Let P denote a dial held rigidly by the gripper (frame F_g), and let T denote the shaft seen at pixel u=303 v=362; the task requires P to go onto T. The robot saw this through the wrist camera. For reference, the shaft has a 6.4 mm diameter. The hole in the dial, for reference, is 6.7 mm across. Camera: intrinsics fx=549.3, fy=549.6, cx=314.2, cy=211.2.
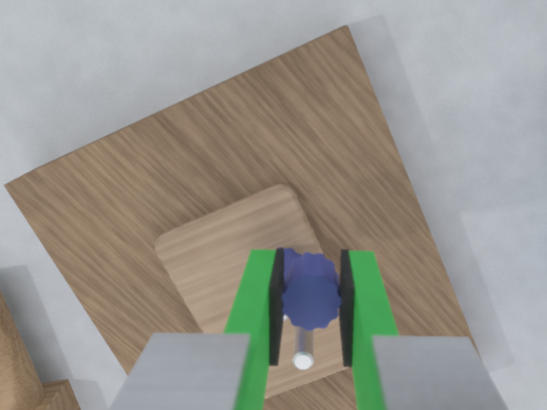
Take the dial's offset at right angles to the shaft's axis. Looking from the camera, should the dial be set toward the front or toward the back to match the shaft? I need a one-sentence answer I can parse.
It should be set toward the back.

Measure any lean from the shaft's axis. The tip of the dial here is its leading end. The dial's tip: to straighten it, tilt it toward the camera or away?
Toward, by 7°.

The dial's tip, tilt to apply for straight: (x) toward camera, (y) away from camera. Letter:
x

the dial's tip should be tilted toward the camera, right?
yes

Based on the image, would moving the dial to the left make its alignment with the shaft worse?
No

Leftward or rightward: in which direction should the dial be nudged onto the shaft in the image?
Leftward
